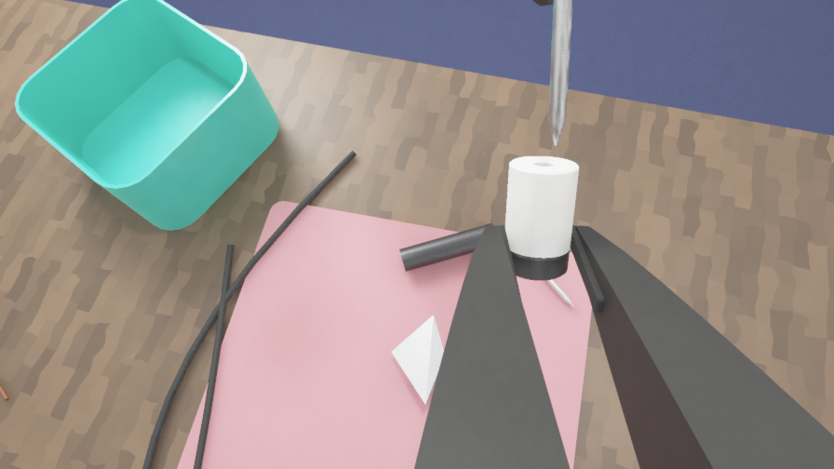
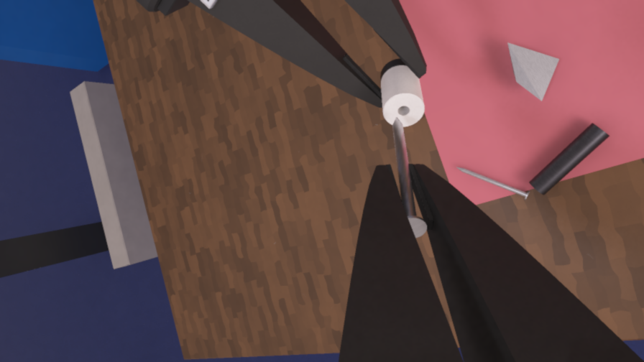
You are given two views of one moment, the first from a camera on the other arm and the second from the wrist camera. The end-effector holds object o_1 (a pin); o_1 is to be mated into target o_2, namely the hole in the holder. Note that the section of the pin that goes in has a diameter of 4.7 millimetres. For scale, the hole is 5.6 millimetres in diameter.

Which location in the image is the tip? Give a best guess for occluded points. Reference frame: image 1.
[555, 145]
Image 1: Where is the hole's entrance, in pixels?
[543, 163]
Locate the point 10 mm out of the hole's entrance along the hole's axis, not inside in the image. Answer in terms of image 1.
[547, 129]
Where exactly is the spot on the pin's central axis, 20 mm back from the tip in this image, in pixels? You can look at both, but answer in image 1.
[559, 70]
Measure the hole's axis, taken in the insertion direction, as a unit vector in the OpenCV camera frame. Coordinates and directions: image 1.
[0.00, 0.93, 0.37]
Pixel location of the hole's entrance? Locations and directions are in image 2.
[403, 111]
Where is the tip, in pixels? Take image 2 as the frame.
[396, 117]
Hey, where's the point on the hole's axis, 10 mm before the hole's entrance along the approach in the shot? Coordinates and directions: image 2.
[405, 124]
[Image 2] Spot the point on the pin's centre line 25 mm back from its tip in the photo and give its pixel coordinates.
[400, 149]
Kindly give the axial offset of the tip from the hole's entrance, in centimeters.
0.62
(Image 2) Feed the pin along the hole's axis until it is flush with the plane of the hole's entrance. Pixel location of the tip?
[395, 109]
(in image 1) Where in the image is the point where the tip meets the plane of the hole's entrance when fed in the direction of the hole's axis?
[553, 166]
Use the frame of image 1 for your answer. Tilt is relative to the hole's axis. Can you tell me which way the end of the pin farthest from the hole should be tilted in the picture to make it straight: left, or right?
Right
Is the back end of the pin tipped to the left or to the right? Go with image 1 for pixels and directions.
left
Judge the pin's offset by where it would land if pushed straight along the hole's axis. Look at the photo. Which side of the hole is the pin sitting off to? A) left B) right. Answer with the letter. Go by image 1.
B
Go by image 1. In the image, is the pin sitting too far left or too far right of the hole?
Right
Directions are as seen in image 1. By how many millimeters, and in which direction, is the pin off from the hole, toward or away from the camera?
2.8 mm toward the camera
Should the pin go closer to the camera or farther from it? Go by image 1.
Farther
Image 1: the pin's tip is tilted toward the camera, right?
no
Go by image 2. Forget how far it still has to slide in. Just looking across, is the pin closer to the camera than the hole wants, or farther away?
closer
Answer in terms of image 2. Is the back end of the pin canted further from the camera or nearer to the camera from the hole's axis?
nearer
